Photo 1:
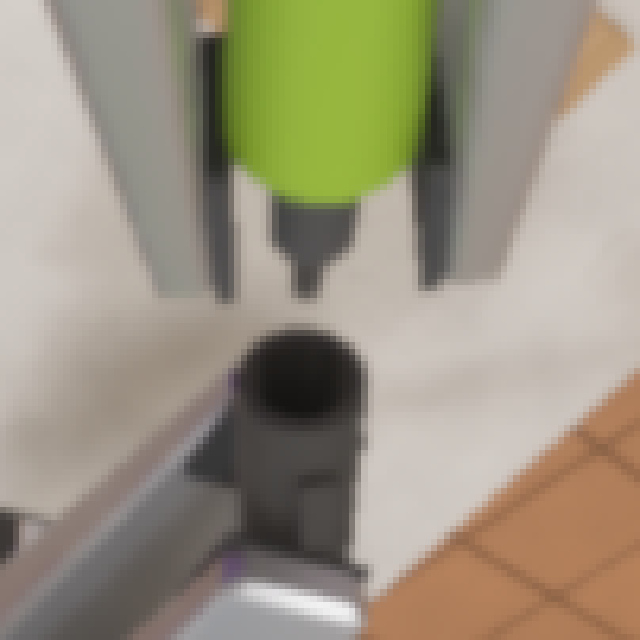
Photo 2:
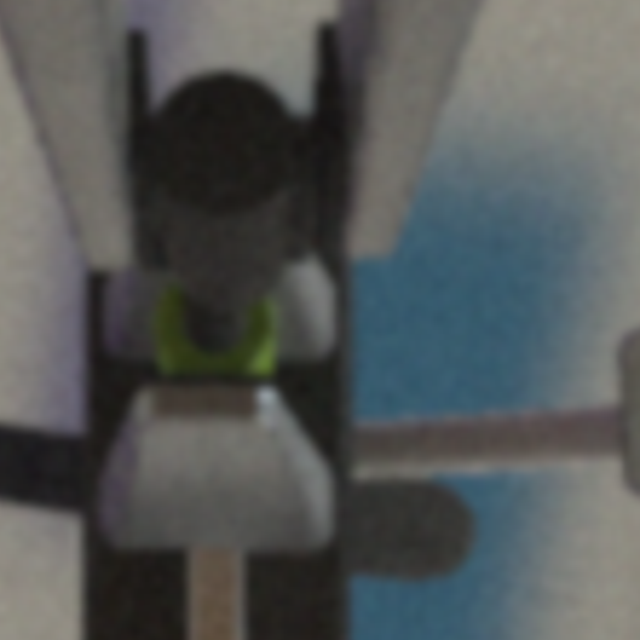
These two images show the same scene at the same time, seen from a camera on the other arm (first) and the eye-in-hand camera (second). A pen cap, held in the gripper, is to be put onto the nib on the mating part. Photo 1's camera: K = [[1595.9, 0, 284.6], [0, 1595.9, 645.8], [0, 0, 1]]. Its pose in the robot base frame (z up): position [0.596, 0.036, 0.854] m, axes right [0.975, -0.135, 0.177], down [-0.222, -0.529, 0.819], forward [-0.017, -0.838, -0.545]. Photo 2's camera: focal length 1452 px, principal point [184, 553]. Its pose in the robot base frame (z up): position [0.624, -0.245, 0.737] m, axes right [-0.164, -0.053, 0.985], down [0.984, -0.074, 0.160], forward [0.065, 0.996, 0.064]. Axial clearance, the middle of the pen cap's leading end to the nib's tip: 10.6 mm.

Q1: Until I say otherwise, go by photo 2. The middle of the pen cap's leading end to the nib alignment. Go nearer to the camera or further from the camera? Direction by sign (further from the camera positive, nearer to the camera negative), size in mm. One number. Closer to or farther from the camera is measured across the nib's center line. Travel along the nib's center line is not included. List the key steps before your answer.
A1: Photo 2: leading end at [229, 251], nib at [211, 278]
Photo 1: leading end at [302, 378], nib at [306, 291]
Let g be the gap along the axis, d the offset away from photo 2's camera, and s the offset to the right in photo 2
s ≈ 2.1 mm
In photo 2 it looks 2.8 mm out along the axis: 0.29 g + 0.96 d - 0.02 s = 2.8
In photo 1 it looks 8.4 mm out along the axis: 0.64 g + 0.05 d + 0.76 s = 8.4
Solving: g = 10.7 mm, d = -0.3 mm
Final answer: +0.3
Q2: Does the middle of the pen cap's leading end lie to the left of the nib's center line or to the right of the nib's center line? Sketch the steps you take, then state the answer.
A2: Leading end at [229, 251], nib at [211, 278]
Gap along the axis ≈ 10.6 mm
Pushed straight on, it lands at [229, 279]
Its miss has a component of 17.8 px to the right
Scale that way ≈ 8.46 px/mm
Offset = 17.8 / 8.46 = 2.1 mm
Final answer: right
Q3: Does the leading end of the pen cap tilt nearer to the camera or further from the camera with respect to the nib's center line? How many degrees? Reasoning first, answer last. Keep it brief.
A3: Leading end at [229, 251]
30 mm back along its center line: [223, 159]
If it were straight, that would be at [227, 148]
The difference has a component of 11.0 px nearer to the camera
At about 10.67 px/mm, that's 11.0 / 10.67 = 1.0 mm
Its rear end leans asin(1.0 / 30) = 2° that way, so its leading end points further from the camera
Final answer: further, 2 deg
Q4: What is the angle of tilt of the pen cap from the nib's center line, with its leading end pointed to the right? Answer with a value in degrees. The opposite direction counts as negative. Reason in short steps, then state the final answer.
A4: Leading end at [229, 251]
30 mm back along its center line: [223, 159]
If it were straight, that would be at [227, 148]
The difference has a component of 4.7 px to the left
At about 11.06 px/mm, that's 4.7 / 11.06 = 0.4 mm
Its rear end leans asin(0.4 / 30) = 1° that way, so its leading end points to the right
Final answer: +1
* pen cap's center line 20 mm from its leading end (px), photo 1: [298, 487]
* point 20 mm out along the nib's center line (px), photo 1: [295, 417]
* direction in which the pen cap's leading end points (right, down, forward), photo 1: [0.01, -0.45, -0.89]
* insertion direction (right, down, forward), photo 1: [0.05, -0.46, -0.89]
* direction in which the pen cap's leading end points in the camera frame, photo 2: [0.05, 0.07, 1.00]
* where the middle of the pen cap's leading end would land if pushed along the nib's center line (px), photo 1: [308, 309]
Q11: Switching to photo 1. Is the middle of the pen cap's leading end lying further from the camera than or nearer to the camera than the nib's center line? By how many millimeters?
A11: nearer, 2.1 mm
